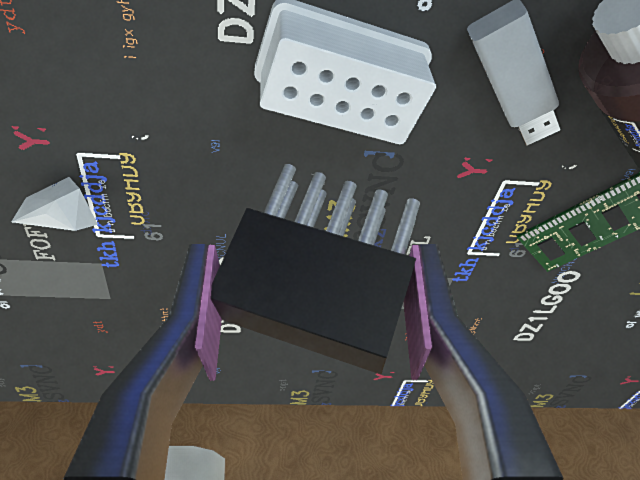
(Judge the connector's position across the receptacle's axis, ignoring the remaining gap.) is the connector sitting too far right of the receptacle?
no
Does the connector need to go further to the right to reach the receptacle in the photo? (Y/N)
Y
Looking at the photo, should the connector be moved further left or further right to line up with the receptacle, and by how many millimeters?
Further right, 3.1 mm
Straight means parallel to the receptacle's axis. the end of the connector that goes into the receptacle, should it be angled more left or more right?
left
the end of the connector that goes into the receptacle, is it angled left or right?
right
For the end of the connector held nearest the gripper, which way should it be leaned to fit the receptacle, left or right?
right
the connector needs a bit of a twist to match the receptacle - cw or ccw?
cw
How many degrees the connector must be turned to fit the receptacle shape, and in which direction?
19° clockwise
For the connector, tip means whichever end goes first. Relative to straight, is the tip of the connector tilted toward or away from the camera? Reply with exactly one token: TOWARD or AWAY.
TOWARD
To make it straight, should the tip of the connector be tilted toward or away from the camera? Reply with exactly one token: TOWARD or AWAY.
AWAY
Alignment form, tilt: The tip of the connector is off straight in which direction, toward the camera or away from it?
The tip is off straight by 15° toward the camera.
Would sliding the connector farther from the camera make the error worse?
Yes
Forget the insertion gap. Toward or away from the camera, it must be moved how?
Toward the camera
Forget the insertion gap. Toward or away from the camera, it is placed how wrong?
Too far away from the camera
